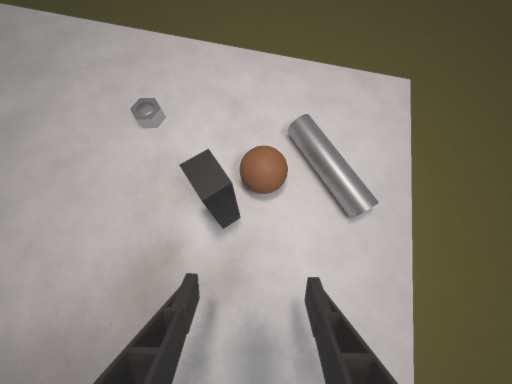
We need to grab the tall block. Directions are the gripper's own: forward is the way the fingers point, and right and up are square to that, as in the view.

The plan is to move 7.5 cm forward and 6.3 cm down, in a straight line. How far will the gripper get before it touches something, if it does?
All the way

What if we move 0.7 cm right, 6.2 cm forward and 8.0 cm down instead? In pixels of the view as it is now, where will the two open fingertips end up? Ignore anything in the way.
(226, 300) and (290, 302)

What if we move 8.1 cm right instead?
(327, 289) and (433, 292)
